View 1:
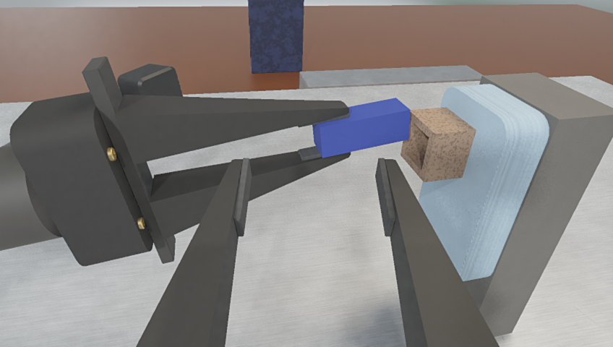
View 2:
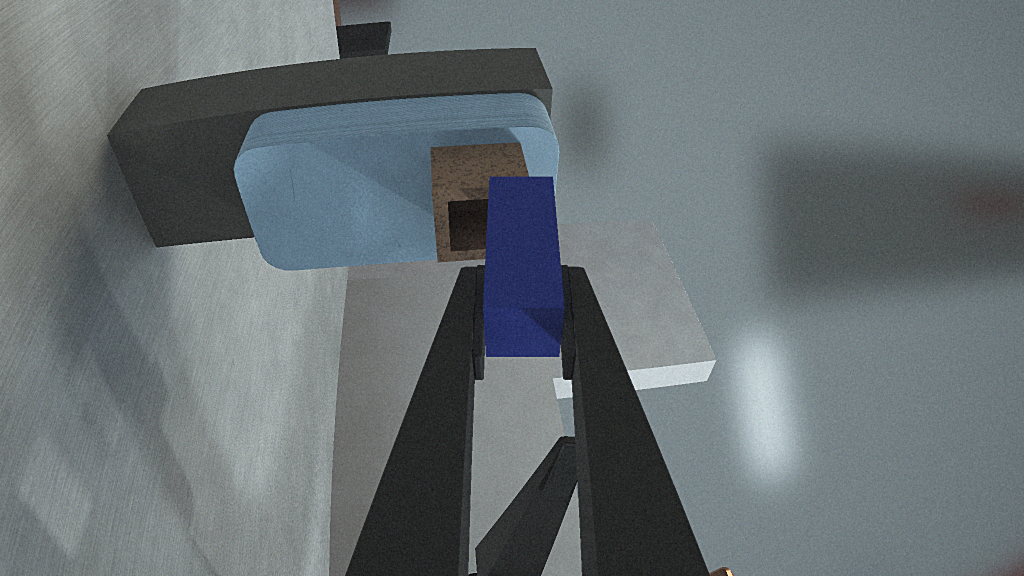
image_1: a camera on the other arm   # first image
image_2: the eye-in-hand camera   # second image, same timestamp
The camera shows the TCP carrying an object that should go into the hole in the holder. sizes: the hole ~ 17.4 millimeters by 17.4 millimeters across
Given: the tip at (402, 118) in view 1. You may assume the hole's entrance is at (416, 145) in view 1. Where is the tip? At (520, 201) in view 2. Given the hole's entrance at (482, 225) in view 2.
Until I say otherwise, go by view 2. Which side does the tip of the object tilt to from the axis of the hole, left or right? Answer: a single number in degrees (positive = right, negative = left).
7
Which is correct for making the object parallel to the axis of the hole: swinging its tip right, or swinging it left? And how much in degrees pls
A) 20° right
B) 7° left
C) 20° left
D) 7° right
B
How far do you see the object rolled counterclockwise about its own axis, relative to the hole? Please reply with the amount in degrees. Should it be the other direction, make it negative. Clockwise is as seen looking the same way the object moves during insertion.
2
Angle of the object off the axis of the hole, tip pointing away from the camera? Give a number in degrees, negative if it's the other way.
1
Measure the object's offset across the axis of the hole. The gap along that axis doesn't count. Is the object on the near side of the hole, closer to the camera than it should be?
Yes
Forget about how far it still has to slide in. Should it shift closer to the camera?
No
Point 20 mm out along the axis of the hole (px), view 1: (376, 149)
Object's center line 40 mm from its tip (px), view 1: (321, 134)
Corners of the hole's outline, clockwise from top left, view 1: (411, 120), (429, 137), (421, 171), (404, 152)
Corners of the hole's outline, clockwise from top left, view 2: (447, 201), (515, 197), (513, 247), (450, 251)
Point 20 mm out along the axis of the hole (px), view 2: (489, 279)
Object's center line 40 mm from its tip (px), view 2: (523, 325)
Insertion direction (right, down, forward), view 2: [-0.13, -0.72, 0.68]
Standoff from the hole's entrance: 3.8 mm
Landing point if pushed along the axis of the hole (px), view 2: (518, 192)
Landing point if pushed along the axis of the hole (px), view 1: (409, 117)
